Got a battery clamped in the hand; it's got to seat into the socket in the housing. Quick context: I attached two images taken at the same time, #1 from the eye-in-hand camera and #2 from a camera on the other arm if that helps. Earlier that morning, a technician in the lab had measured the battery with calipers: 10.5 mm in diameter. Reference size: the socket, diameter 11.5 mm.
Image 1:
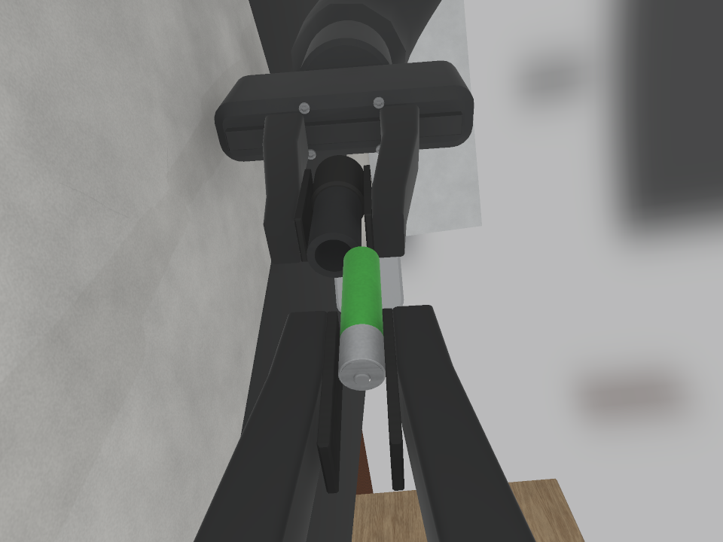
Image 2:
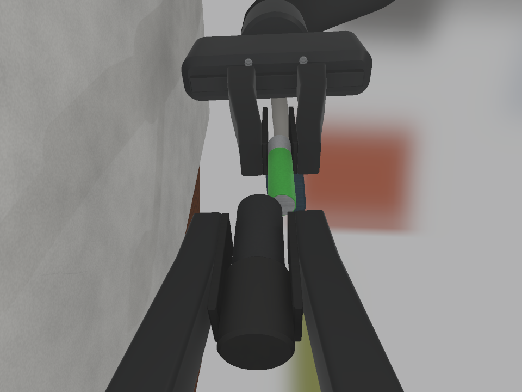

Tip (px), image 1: (361, 260)
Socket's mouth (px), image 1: (334, 255)
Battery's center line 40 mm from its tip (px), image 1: (361, 362)
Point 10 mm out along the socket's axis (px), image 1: (332, 276)
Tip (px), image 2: (282, 205)
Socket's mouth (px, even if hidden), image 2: (259, 211)
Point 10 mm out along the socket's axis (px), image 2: (260, 194)
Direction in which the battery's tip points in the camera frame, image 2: [-0.02, 0.62, -0.79]
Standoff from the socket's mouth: 2.7 mm
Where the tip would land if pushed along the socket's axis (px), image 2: (282, 210)
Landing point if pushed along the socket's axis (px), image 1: (361, 255)
